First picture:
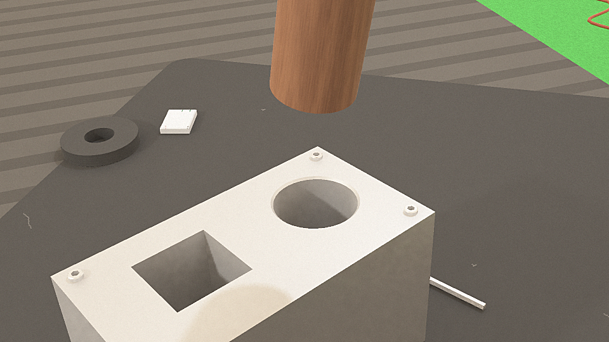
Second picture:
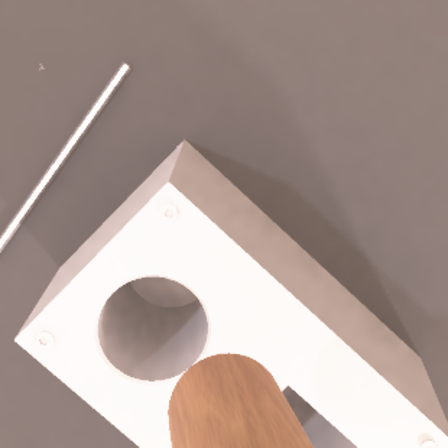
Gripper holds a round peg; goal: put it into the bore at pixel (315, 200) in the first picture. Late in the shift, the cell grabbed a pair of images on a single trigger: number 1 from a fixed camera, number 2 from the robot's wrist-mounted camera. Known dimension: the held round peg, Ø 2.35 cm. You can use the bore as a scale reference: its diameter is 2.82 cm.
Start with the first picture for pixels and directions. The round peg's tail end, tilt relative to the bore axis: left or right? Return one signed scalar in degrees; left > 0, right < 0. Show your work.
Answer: Tip at (313, 87)
20 mm back along its center line: (323, 20)
If it were straight, that would be at (311, 15)
The difference has a component of 12.0 px right
At about 4.02 px/mm, that's 12.0 / 4.02 = 3.0 mm
Its tail end leans asin(3.0 / 20) = 9° that way, so its tip points left
Final answer: -9
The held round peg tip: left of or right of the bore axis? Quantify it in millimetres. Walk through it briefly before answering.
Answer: Tip at (313, 87), bore at (315, 200)
Gap along the axis ≈ 52.0 mm
Pushed straight in, it lands at (318, 239)
Its miss has a component of 2.1 px right
Scale that way ≈ 3.13 px/mm
Offset = 2.1 / 3.13 = 0.7 mm
Final answer: Right, 0.7 mm
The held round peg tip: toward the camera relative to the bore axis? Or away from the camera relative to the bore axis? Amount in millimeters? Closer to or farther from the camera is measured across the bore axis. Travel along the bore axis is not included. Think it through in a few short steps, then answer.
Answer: The first picture: tip at (313, 87), bore at (315, 200)
The second picture: tip at (225, 410), bore at (152, 330)
Let g be the gap along the axis, d the offset away from the first picture's camera, and s the offset to the right in the first picture
s ≈ 0.7 mm
In the first picture it looks 30.3 mm out along the axis: 0.81 g + 0.58 d = 30.3
In the second picture it looks 18.7 mm across the axis (right is positive): -0.93 d - 0.36 s = 18.7
Solving: g = 52.0 mm, d = -20.4 mm
Final answer: Toward, 20.4 mm
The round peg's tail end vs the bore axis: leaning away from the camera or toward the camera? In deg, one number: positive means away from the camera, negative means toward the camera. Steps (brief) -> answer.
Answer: Tip at (313, 87)
20 mm back along its center line: (323, 20)
If it were straight, that would be at (311, 15)
The difference has a component of 4.1 px toward the camera
At about 1.46 px/mm, that's 4.1 / 1.46 = 2.8 mm
Its tail end leans asin(2.8 / 20) = 8° that way, so its tip points away from the camera
Final answer: -8
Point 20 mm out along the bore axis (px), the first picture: (313, 149)
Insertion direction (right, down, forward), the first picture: [0.04, 0.84, 0.54]
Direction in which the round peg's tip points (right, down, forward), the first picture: [-0.11, 0.75, 0.65]
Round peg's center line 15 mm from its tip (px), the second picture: (233, 433)
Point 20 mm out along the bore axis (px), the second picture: (144, 362)
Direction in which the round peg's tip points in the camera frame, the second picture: [-0.20, 0.02, 0.98]
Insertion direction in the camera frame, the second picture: [-0.08, -0.14, 0.99]
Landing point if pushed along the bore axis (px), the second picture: (231, 319)
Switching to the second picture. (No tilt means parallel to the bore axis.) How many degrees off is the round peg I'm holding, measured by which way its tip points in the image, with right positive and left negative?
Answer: -6°
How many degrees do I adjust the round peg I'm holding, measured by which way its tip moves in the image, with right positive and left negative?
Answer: 6°
